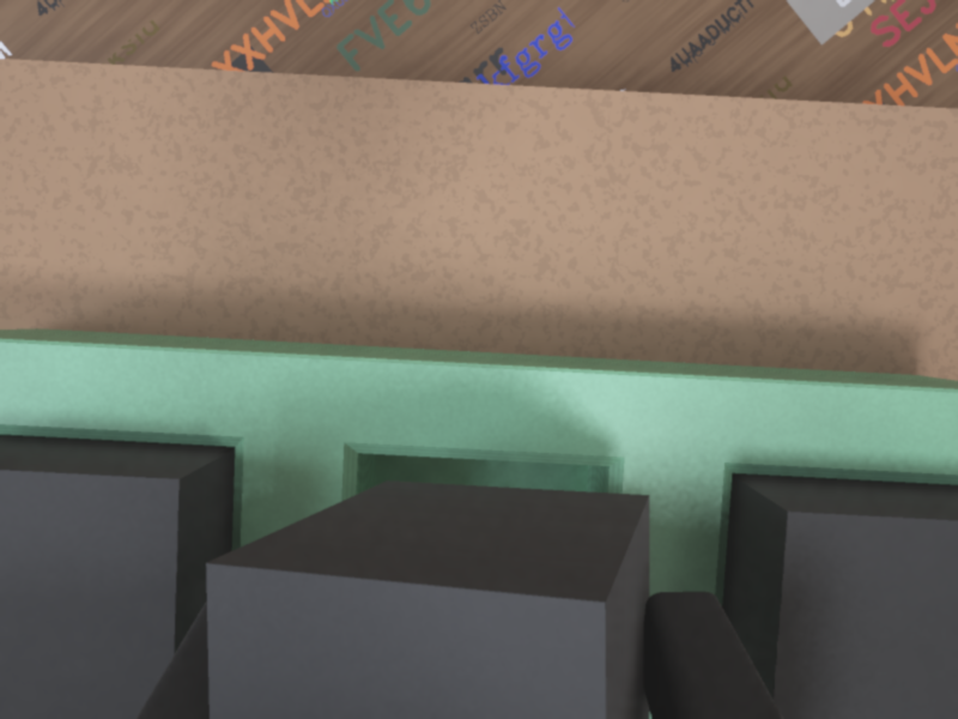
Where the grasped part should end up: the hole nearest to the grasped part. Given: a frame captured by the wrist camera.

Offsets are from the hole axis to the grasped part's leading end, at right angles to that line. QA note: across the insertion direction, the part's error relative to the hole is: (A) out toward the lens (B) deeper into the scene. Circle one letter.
B
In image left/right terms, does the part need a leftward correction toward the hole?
Yes
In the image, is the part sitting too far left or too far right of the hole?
Right
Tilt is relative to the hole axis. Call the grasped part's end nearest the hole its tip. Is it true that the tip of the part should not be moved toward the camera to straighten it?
No
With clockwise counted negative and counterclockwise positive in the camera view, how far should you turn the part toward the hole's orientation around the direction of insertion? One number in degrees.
-4°
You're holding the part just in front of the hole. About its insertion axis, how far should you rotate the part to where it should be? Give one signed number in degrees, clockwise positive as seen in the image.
+4°
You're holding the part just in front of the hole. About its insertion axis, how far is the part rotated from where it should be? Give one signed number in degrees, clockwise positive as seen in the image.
-4°
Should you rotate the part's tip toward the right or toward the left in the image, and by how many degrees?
Toward the left, 17°
